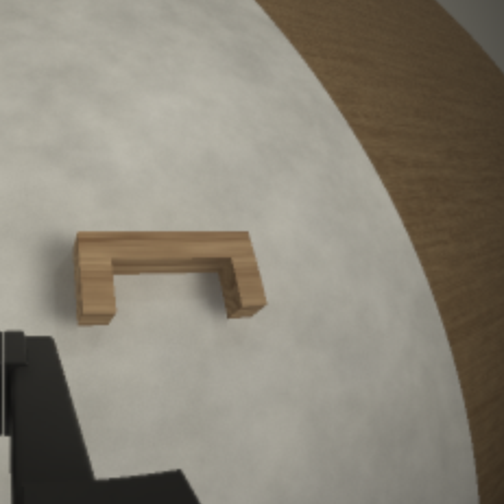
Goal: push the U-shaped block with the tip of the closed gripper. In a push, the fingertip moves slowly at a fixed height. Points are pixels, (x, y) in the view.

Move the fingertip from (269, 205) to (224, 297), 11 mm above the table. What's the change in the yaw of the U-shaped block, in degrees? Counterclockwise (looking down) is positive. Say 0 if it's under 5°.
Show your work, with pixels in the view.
In the view, it goes mostly down.
The center of mass is at (168, 266).
The push's line passes right of the center of mass.
Pushing down, right of the center of mass, turns it clockwise.
Answer: -34
